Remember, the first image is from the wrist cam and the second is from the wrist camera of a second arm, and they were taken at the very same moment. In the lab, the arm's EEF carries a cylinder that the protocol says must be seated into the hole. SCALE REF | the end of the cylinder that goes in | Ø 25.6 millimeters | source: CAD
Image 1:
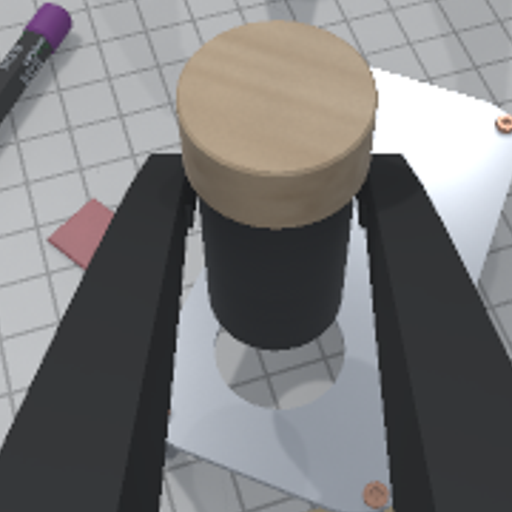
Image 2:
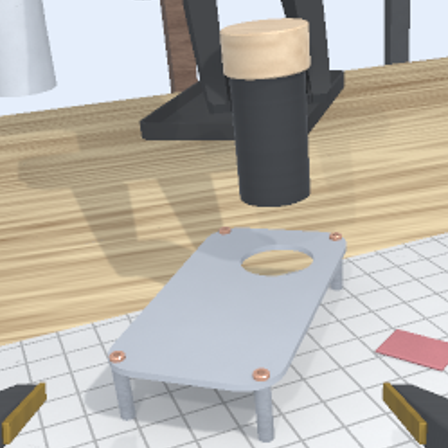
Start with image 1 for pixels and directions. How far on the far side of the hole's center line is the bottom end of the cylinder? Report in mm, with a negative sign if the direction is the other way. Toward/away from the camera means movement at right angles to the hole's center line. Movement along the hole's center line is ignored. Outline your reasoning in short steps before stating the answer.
Image 1: tip at [275, 289], hole at [279, 347]
Image 2: tip at [275, 194], hole at [276, 259]
Let g be the gap along the axis, d the offset away from image 1's camera, and s the offset to the right in image 1
s ≈ -0.9 mm
In image 1 it looks 10.9 mm out along the axis: 0.43 g + 0.9 d = 10.9
In image 2 it looks 23.7 mm out along the axis: 0.9 g - 0.43 d - 0.03 s = 23.7
Solving: g = 26.1 mm, d = -0.4 mm
Answer: -0.4
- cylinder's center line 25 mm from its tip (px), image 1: [276, 218]
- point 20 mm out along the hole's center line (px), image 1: [280, 302]
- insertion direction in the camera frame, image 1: [0.00, 0.56, 0.83]
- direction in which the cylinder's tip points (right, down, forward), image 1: [0.00, 0.56, 0.83]
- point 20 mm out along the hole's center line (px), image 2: [273, 210]
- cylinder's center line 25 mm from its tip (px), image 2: [270, 126]
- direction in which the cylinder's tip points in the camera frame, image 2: [0.10, 0.88, 0.47]
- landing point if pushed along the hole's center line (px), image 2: [279, 258]
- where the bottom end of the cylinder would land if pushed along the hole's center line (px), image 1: [275, 349]
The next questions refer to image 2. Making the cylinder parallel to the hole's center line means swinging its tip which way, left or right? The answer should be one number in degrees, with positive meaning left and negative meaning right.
0
